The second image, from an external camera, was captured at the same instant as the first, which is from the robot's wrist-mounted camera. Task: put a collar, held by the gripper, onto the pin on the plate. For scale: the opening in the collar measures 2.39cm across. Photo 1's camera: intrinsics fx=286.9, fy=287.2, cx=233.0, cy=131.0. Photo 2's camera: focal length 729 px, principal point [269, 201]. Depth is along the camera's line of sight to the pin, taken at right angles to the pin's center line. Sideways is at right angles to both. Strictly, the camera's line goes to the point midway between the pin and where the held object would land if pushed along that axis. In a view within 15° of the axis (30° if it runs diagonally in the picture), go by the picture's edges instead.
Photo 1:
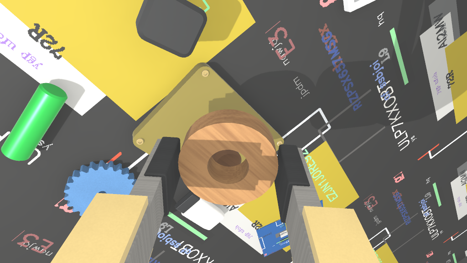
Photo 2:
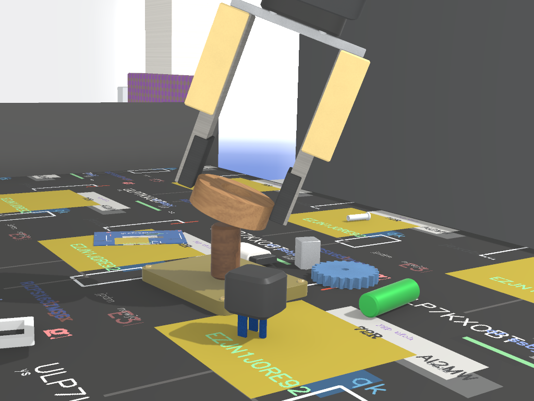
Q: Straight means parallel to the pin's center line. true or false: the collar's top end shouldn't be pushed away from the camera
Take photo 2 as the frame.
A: false
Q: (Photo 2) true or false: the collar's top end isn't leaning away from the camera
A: true
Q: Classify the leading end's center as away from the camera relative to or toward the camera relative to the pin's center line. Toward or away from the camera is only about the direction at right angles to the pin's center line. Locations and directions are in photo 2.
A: Toward
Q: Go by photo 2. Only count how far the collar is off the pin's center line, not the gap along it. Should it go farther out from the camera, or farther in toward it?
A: Farther out from the camera, 20.5 mm.
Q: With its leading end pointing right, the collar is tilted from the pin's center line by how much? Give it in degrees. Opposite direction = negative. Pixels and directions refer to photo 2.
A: -19
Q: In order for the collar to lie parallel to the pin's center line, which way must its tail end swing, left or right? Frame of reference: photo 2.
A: Left
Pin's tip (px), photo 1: [227, 164]
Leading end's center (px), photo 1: [229, 150]
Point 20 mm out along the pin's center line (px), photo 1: [237, 182]
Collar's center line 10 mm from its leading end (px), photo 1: [228, 159]
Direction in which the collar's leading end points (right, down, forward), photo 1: [0.02, -0.47, 0.88]
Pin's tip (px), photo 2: [226, 224]
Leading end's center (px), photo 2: [227, 213]
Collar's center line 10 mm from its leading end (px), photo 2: [232, 200]
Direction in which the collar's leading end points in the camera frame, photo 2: [-0.36, 0.91, 0.21]
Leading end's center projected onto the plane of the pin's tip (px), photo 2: [227, 230]
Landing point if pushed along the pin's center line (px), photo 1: [223, 140]
